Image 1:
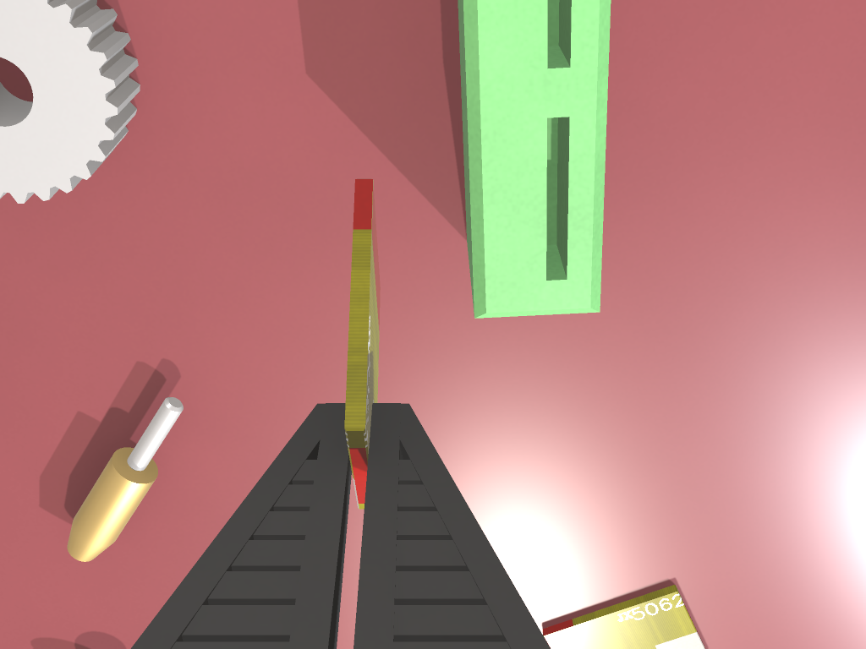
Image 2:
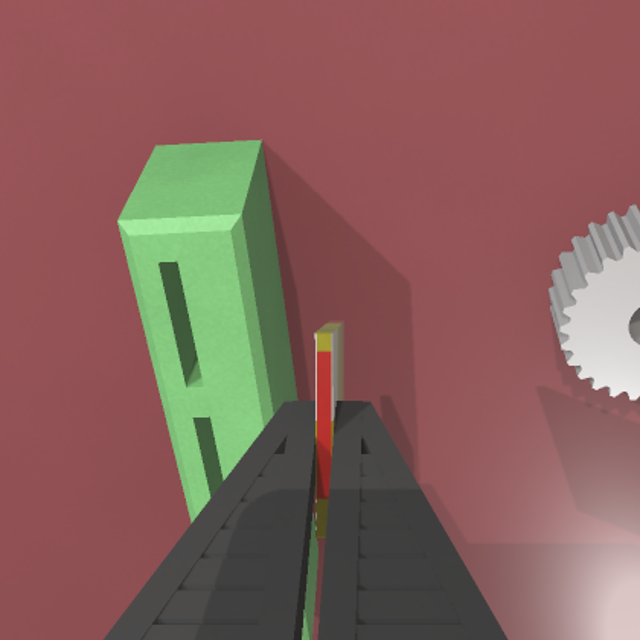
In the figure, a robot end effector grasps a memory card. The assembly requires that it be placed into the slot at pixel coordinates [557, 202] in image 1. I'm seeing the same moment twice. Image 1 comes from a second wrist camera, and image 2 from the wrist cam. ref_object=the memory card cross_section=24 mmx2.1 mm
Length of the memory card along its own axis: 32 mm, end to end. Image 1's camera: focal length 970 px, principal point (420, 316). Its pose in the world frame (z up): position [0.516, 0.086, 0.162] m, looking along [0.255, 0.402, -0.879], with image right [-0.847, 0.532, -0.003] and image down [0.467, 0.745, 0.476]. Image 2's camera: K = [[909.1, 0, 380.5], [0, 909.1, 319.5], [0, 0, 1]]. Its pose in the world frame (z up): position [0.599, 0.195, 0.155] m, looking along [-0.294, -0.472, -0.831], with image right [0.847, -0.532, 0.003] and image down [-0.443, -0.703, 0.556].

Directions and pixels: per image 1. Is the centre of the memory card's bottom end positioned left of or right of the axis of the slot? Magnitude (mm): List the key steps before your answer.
Leading end at (368, 236), slot at (557, 202)
Gap along the axis ≈ 16.7 mm
Pushed straight in, it lands at (374, 189)
Its miss has a component of 180.5 px left
Scale that way ≈ 7.0 px/mm
Offset = 180.5 / 7.0 = 25.8 mm
Answer: Left, 25.8 mm
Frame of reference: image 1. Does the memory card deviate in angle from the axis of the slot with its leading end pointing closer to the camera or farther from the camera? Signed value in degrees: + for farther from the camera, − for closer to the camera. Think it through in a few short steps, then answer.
If it were straight, the memory card would be seen about 24° from end-on
It's seen about 55° from end-on
Its tail end leans 55 - 24 = 31° farther from the camera, so its leading end points closer to the camera
Answer: -31
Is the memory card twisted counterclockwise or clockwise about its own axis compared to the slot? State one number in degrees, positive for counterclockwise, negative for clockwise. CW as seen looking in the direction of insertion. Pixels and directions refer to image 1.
-3
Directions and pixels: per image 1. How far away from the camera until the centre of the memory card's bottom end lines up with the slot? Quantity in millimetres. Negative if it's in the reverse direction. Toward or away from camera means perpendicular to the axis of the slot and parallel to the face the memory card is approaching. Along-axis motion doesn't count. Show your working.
Image 1: leading end at (368, 236), slot at (557, 202)
Image 2: leading end at (337, 399), slot at (182, 327)
Let g be the gap along the axis, d the offset away from image 1's camera, and s the offset to the right in image 1
s ≈ -25.8 mm
In image 1 it looks -3.6 mm out along the axis: 0.39 g + 0.9 d + 0.21 s = -3.6
In image 2 it looks 3.7 mm out along the axis: 0.59 g - 0.71 d + 0.38 s = 3.7
Solving: g = 16.6 mm, d = -5.2 mm
Answer: 5.2
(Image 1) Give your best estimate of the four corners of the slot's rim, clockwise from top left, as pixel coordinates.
(547, 118), (569, 116), (567, 279), (546, 280)
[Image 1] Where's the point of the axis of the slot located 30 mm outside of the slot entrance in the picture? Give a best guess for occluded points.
(588, 298)
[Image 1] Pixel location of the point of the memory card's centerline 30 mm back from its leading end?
(361, 456)
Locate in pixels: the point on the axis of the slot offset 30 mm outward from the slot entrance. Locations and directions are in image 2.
(142, 450)
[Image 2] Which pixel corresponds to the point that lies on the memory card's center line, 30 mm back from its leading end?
(325, 433)
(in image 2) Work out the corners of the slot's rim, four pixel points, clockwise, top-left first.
(158, 262), (177, 261), (203, 386), (186, 387)
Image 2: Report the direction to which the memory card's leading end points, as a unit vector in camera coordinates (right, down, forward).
[0.00, -0.04, 1.00]
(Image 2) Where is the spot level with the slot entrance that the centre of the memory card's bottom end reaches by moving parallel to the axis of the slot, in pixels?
(341, 336)
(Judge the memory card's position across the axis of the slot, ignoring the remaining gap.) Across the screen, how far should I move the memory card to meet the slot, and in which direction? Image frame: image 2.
26.0 mm to the left
